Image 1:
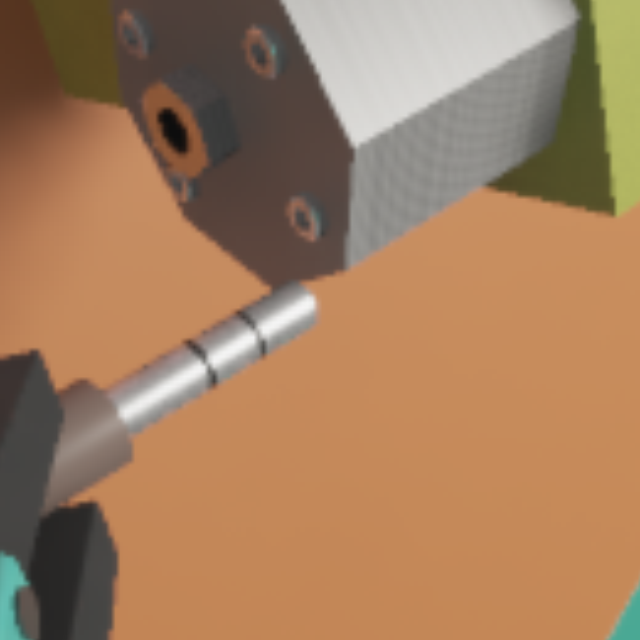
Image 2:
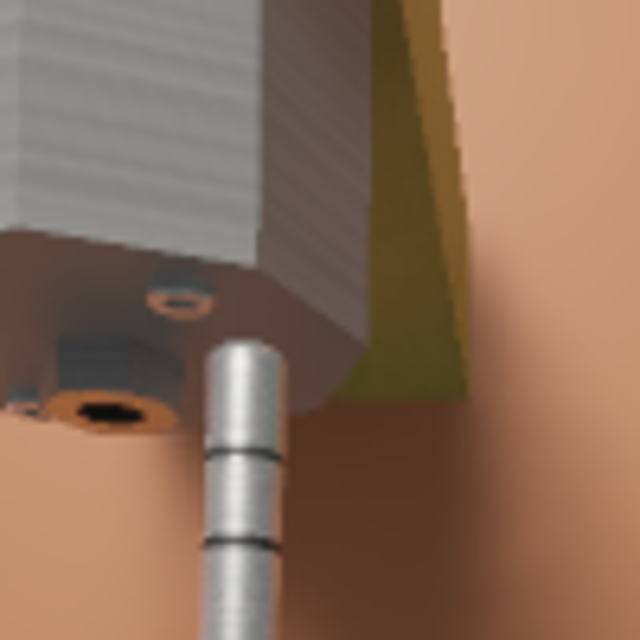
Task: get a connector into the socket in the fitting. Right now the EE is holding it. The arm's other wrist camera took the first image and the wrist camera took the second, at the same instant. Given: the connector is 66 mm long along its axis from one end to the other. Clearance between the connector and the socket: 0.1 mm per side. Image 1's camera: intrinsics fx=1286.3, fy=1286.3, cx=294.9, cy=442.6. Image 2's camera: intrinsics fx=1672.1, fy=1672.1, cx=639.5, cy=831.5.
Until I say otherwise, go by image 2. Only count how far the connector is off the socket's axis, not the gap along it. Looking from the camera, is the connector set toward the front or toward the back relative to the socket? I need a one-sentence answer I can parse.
It is set toward the front.
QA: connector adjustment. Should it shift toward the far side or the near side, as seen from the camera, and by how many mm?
Far side, 26.8 mm
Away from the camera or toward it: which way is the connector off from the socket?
toward
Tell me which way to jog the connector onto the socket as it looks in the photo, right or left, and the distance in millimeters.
Left, 11.8 millimeters
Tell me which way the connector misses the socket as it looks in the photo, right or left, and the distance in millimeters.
Right, 11.8 millimeters
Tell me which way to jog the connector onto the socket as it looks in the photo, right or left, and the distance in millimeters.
Left, 11.8 millimeters
